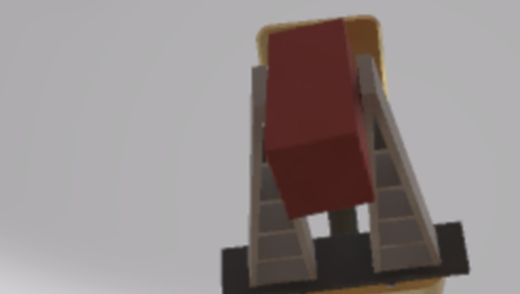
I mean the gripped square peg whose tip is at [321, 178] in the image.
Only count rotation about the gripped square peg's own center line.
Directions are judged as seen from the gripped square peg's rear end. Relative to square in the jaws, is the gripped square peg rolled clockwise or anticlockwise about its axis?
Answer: clockwise

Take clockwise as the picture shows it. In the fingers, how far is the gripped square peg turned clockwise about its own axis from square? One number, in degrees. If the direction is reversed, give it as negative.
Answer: -7.2

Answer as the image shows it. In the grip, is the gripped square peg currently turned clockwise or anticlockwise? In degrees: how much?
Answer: 7.2° anticlockwise
